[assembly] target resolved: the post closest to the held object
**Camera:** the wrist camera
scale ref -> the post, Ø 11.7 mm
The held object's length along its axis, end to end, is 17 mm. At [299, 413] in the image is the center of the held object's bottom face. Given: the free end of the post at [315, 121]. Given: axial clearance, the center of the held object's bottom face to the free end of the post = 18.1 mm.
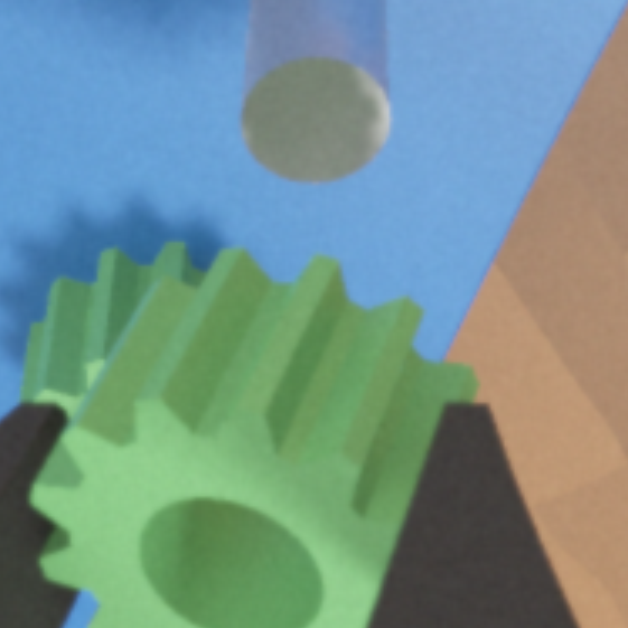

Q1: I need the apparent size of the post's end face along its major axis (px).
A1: 150
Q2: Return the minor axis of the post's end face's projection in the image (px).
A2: 126
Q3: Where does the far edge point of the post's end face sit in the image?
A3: [314, 183]
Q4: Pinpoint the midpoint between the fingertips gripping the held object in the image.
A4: [266, 468]
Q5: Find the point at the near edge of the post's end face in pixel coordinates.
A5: [317, 56]
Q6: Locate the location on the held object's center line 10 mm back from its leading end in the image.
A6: [259, 503]
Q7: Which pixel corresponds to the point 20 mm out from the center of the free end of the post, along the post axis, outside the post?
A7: [314, 285]
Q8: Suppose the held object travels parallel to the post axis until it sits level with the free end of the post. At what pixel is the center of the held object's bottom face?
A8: [299, 261]
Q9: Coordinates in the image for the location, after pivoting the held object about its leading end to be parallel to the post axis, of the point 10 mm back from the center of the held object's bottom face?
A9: [301, 511]
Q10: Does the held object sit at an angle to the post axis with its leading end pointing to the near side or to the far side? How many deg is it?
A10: 3° to the far side
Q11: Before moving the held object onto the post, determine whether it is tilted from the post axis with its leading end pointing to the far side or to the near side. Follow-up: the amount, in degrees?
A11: 3° to the far side
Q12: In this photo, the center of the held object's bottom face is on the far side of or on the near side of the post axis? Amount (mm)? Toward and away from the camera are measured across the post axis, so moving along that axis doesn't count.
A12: 13.5 mm to the far side
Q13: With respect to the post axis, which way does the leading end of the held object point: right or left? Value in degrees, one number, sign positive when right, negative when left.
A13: 17
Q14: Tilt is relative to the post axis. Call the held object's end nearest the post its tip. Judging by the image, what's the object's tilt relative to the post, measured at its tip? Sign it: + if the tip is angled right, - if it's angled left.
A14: 17°
